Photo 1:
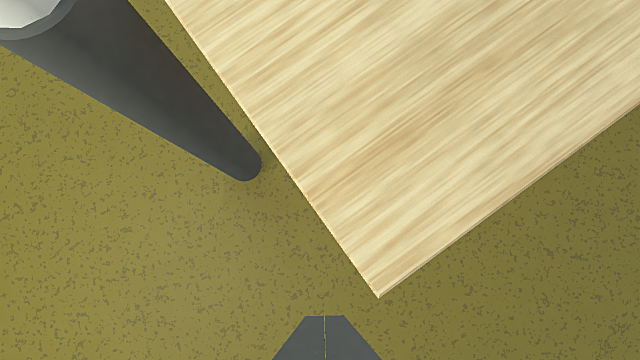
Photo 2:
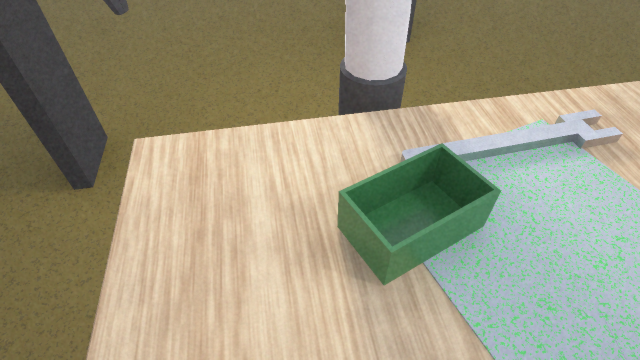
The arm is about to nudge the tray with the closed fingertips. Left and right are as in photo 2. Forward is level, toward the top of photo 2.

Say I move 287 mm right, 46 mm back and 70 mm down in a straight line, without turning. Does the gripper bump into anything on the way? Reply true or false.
false
